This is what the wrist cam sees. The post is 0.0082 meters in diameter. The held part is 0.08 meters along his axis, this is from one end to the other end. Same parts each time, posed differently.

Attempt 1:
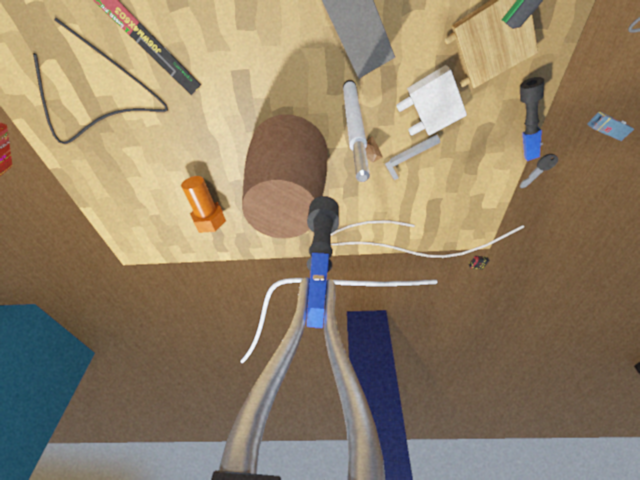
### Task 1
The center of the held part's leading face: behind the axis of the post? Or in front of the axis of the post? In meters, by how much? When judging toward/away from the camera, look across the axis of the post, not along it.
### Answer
0.011 m behind

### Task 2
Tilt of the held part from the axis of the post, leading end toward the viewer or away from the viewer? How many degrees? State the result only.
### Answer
7° away

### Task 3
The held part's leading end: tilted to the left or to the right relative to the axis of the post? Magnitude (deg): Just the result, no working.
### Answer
2° right

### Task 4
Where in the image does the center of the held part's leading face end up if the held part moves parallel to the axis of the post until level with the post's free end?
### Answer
[324, 196]

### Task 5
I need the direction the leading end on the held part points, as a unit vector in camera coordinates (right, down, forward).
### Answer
[0.06, -0.61, 0.79]

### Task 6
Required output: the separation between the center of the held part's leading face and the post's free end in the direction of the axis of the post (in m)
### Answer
0.012

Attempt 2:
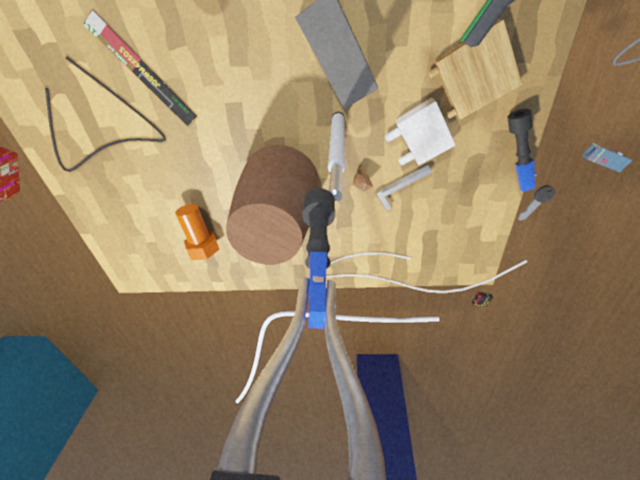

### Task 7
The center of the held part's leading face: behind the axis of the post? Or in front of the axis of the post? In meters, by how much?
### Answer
0.002 m behind

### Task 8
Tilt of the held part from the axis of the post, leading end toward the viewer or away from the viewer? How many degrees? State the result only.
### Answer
5° toward

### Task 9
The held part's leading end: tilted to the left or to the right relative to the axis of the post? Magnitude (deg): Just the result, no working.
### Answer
3° left

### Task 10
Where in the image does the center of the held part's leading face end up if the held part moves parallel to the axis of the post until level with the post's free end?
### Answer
[319, 199]

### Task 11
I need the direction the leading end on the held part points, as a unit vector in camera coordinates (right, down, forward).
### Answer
[0.01, -0.68, 0.73]

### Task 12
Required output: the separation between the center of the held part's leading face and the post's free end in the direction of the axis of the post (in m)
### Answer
0.001

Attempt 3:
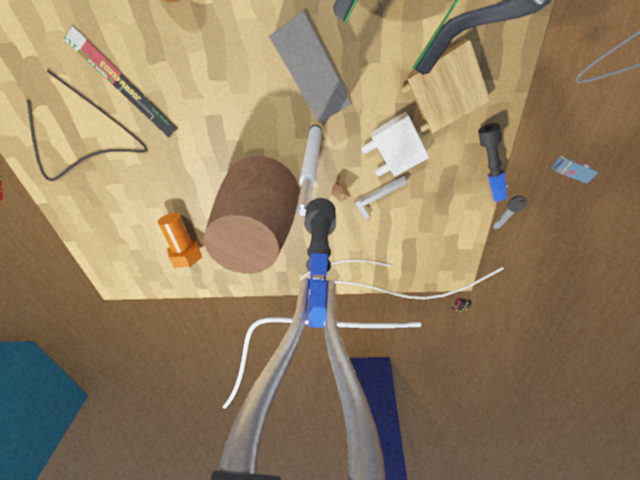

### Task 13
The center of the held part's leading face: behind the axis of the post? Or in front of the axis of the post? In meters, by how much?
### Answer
0.003 m in front

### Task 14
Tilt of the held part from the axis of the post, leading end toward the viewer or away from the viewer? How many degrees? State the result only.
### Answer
1° away

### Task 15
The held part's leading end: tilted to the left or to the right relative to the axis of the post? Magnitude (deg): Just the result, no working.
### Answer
1° left

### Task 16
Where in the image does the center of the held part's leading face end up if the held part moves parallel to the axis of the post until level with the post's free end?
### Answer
[320, 209]

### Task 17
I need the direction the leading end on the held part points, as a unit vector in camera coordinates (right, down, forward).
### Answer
[0.02, -0.60, 0.80]

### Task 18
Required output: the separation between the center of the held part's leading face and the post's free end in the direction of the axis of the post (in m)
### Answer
0.001

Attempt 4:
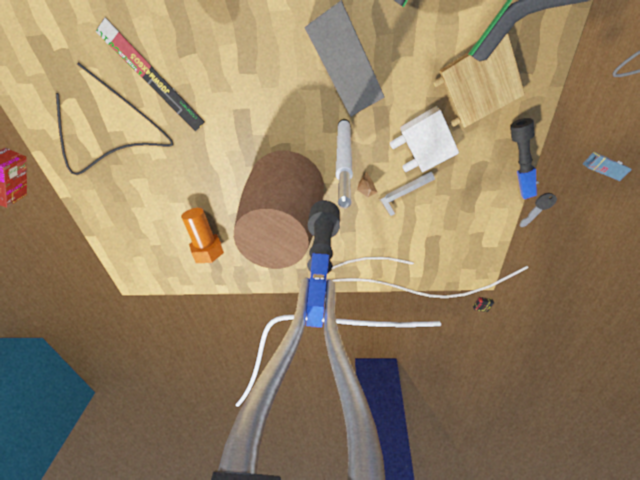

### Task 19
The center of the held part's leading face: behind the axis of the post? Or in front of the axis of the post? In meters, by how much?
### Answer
0.005 m behind

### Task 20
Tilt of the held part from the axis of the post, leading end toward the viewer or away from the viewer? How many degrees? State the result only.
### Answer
2° away

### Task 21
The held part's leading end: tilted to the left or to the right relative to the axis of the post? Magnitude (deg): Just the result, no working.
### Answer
0°

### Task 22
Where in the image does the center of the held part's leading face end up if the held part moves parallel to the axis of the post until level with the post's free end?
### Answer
[325, 210]

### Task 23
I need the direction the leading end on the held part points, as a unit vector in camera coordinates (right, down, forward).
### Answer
[0.06, -0.57, 0.82]

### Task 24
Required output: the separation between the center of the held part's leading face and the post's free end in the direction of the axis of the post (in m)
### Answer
0.003

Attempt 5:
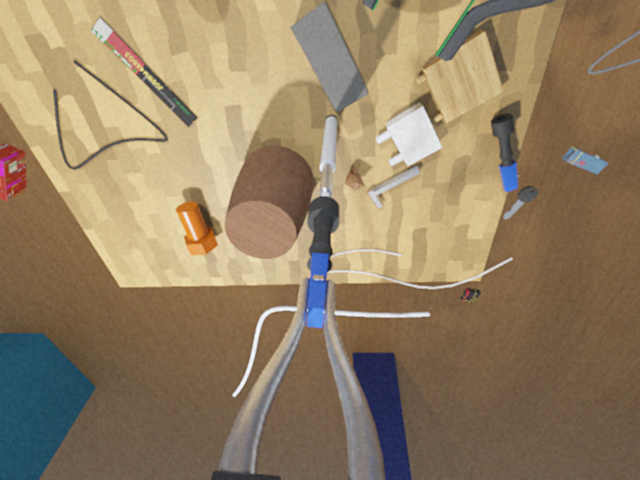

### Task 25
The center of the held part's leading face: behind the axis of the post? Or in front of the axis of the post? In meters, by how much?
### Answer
0.000 m

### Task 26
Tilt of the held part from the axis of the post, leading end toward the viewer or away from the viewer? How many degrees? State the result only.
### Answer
0°

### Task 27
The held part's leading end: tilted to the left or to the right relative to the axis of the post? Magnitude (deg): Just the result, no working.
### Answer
0°

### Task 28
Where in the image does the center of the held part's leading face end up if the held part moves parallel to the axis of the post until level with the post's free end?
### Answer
[325, 195]

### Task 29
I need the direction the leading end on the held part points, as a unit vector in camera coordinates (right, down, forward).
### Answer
[0.06, -0.61, 0.79]

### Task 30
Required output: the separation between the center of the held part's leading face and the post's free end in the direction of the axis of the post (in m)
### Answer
0.016

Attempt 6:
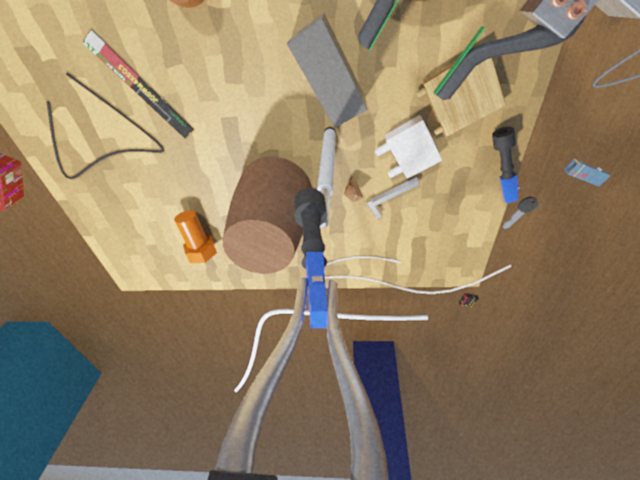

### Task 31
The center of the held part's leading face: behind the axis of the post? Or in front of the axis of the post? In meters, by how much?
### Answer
0.019 m in front

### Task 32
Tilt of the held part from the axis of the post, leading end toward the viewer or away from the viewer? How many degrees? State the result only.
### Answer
2° toward

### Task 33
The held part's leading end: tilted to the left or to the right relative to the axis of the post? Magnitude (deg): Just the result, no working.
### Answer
7° left

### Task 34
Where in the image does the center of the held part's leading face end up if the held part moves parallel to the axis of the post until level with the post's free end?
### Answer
[310, 197]

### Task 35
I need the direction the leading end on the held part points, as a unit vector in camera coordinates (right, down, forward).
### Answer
[-0.07, -0.68, 0.73]

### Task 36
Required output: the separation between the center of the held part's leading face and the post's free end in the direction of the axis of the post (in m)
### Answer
0.003

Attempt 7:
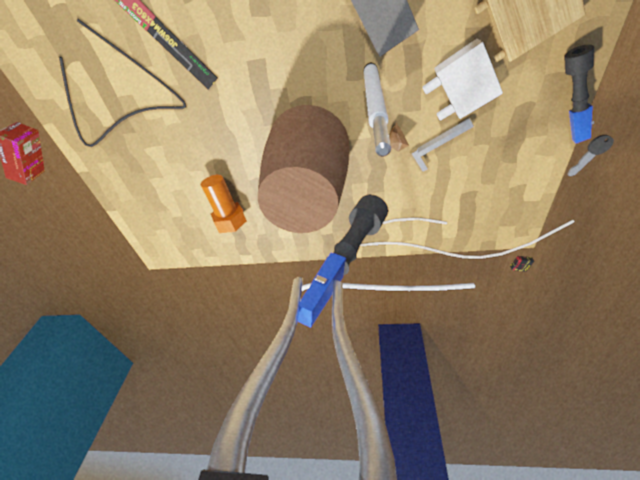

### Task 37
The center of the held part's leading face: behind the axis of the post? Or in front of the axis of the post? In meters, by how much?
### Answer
0.029 m behind

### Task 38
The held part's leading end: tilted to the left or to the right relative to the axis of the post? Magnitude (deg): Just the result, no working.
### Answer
23° right

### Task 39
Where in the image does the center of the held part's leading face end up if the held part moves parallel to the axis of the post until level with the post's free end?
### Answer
[372, 199]

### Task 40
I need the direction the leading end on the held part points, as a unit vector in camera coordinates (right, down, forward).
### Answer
[0.45, -0.61, 0.65]

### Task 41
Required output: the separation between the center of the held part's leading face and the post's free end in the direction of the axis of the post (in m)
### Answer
0.008
